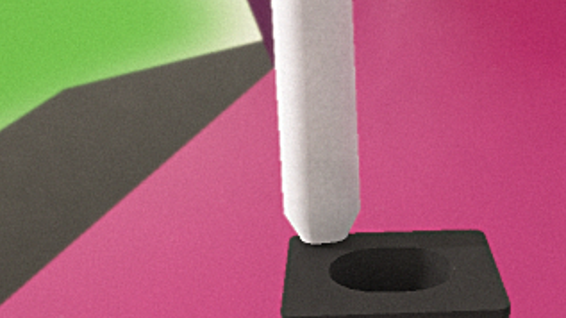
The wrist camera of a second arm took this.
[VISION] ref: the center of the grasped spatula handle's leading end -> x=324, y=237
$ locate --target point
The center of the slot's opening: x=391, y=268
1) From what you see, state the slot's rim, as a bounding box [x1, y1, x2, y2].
[328, 247, 454, 292]

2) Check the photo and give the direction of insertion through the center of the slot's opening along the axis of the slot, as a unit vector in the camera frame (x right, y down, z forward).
[0.02, 0.96, 0.26]

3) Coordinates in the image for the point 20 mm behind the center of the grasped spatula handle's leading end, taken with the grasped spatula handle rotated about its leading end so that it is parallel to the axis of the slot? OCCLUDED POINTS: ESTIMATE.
x=319, y=100

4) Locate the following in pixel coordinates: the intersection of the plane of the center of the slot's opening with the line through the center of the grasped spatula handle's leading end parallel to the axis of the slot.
x=324, y=242

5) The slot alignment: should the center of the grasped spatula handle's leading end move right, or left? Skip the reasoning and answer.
right

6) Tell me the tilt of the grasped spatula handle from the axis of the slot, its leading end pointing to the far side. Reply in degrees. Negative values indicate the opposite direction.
-3

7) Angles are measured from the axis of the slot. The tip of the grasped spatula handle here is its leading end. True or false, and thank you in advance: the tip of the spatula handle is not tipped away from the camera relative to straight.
True

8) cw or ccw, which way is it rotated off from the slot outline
ccw

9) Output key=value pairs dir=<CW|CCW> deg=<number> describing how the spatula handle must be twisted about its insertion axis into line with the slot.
dir=CW deg=8

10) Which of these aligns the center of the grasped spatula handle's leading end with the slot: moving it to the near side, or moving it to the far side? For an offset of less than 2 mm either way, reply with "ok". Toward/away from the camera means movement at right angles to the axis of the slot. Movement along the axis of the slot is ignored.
near side
